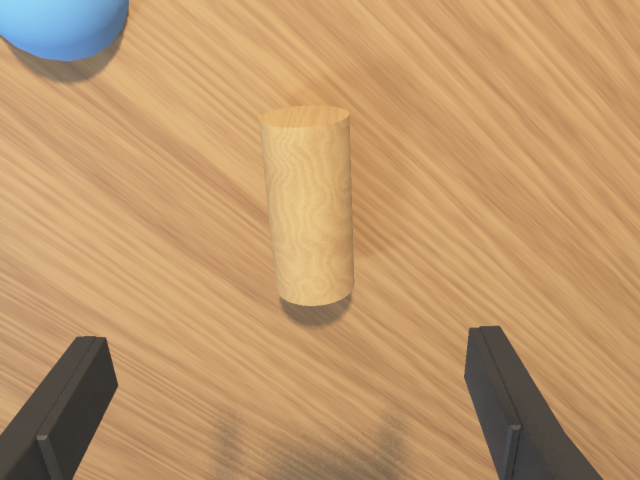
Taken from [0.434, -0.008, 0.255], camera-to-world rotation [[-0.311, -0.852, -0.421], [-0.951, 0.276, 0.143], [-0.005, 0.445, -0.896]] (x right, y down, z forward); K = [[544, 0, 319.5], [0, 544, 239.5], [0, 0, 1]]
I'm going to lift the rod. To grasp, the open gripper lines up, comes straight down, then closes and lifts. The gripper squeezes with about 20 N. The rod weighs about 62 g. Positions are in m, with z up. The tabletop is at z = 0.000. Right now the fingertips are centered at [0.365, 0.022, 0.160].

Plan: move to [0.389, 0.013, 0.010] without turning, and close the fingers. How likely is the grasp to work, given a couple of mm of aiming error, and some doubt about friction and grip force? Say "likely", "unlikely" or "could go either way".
unlikely

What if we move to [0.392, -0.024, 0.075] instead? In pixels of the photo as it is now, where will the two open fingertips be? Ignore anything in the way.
[290, 96] and [528, 88]
